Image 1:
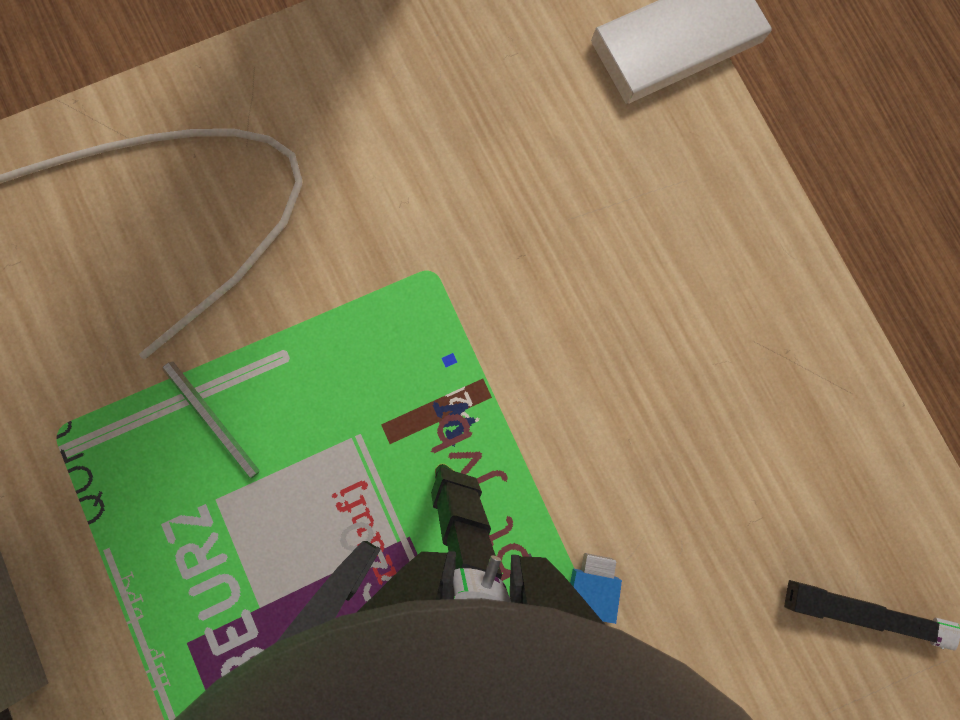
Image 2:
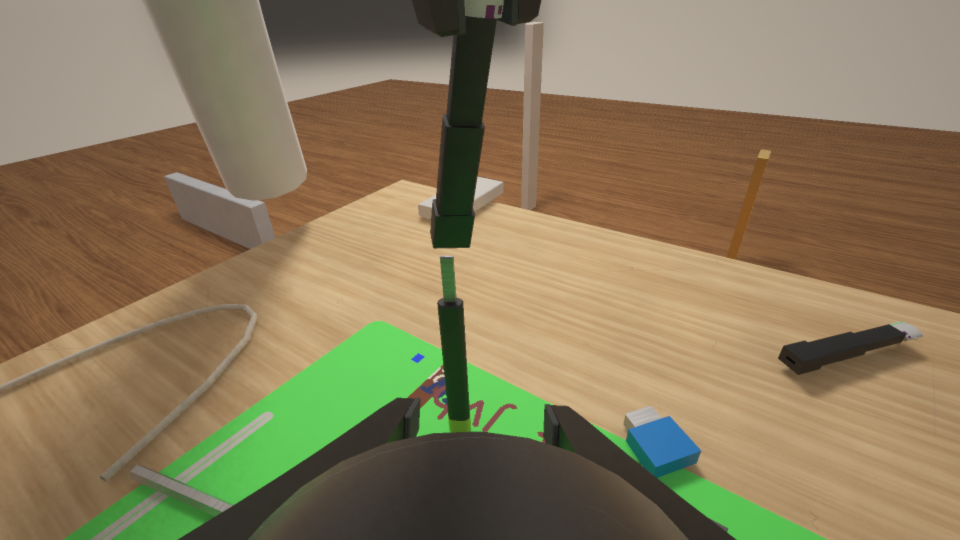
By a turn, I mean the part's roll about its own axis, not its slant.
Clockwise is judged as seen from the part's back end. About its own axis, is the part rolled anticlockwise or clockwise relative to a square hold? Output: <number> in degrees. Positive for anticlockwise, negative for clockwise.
-17
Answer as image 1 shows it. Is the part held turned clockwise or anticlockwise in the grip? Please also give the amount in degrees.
clockwise, 17°
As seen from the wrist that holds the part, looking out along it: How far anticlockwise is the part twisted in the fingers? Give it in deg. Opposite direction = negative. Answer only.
-17
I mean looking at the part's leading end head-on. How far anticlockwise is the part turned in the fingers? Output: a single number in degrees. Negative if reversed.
17
